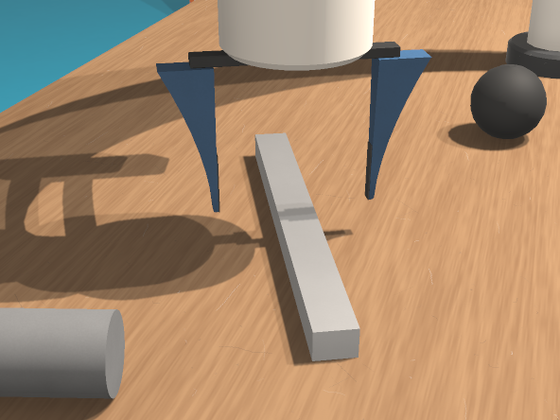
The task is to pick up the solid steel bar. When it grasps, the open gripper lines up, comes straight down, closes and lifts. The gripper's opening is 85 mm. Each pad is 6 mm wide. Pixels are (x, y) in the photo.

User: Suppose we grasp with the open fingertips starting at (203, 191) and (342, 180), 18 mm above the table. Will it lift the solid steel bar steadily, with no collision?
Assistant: No.
